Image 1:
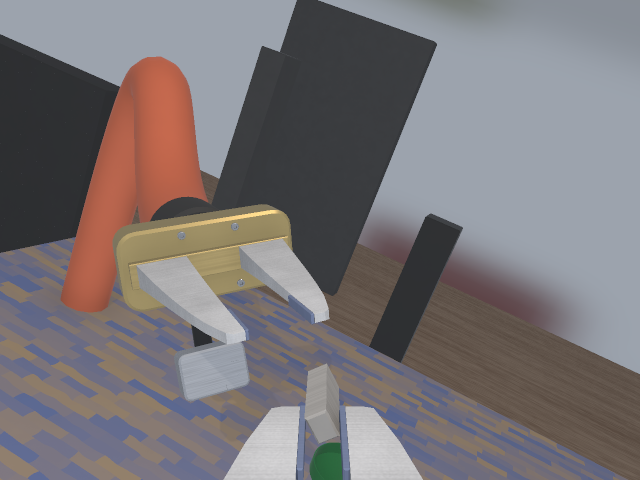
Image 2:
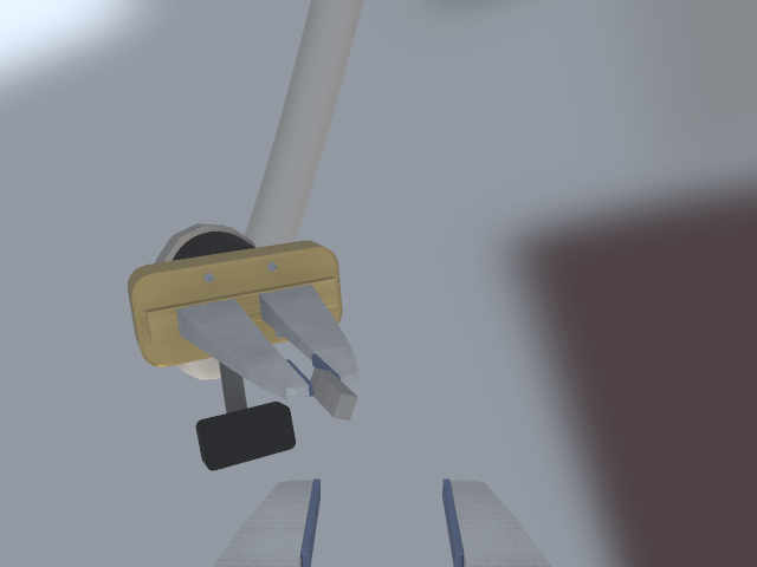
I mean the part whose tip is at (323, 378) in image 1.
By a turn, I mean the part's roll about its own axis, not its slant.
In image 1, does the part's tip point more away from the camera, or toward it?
Away

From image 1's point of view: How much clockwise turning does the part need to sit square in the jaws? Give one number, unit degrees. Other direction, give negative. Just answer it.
25

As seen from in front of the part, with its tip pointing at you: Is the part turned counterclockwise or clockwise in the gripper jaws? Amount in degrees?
Clockwise, 25°

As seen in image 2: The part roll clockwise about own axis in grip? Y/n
Yes

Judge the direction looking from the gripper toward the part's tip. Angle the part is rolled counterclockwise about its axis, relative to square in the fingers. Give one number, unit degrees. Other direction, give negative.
25
